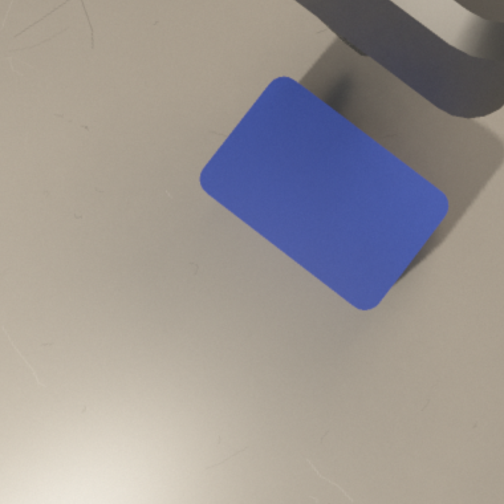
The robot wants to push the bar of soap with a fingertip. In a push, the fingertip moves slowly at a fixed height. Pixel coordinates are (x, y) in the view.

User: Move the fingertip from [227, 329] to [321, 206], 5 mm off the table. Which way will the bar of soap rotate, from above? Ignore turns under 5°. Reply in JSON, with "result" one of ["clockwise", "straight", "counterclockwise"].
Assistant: {"result": "straight"}
